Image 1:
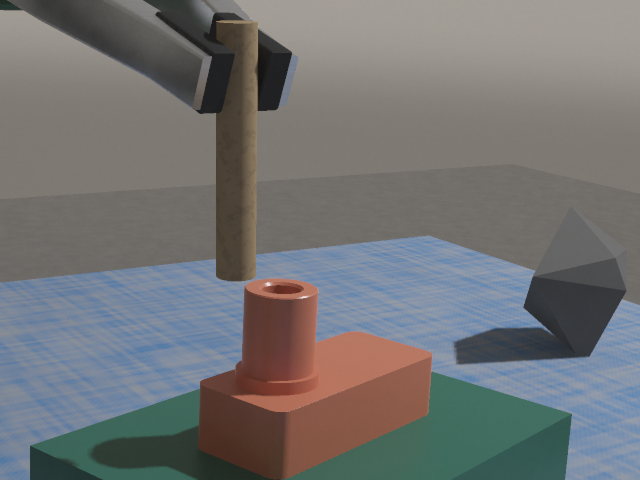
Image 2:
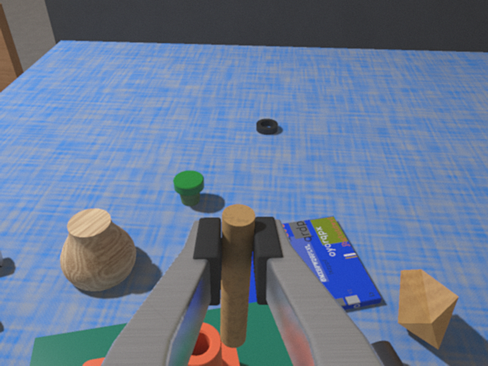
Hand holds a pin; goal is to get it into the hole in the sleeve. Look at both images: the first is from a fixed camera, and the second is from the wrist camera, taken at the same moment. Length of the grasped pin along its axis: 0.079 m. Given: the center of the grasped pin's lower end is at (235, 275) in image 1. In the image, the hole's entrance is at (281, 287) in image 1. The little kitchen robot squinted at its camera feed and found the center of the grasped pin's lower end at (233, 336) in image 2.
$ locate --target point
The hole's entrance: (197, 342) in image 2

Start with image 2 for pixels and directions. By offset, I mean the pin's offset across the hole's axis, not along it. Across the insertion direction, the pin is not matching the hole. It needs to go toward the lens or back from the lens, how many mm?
Back from the lens, 2.4 mm.
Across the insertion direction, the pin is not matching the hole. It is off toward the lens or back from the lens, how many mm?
Toward the lens, 2.4 mm.
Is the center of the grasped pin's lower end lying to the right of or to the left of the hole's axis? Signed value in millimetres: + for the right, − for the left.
18.0
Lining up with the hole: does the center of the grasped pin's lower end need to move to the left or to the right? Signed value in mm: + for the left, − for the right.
18.0
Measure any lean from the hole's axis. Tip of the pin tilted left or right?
Left
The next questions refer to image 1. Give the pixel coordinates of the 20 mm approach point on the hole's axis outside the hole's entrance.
(284, 228)
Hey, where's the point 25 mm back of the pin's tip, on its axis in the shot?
(236, 198)
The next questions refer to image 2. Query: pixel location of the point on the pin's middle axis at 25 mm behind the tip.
(234, 304)
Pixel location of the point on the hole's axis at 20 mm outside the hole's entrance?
(194, 318)
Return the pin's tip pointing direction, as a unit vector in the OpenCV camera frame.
[-0.03, 0.79, 0.61]
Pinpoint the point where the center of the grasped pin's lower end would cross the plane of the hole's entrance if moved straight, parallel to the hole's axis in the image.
(233, 343)
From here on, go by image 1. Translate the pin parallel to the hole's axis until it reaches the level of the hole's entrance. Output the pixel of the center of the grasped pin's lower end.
(235, 295)
